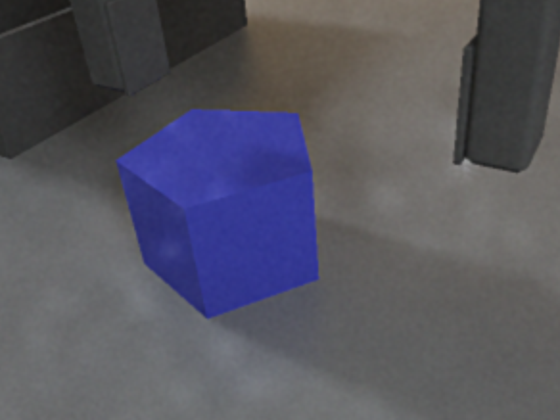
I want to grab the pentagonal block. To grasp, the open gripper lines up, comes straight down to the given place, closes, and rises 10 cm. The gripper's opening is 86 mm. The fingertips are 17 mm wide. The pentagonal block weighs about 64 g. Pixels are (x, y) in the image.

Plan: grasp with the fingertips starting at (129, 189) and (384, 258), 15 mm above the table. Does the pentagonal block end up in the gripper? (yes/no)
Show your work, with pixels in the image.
Way in: clear.
The fingers overlap it by 21 mm from their tips.
Width at the pads: 50 mm
Once gripped, the pads press on it head-on.
Weight: about 64 g
Center of mass: (229, 203), 3 mm horizontally from the middle of where it's gripped
The pads can hold that.
Answer: yes
